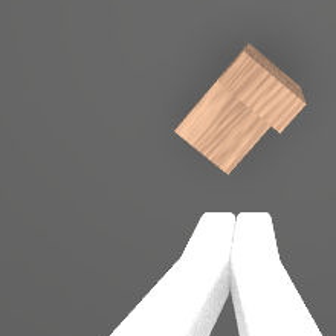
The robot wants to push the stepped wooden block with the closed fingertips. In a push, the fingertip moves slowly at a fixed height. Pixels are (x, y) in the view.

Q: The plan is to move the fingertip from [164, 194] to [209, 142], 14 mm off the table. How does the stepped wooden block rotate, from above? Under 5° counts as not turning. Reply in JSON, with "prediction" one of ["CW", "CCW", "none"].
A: {"prediction": "none"}
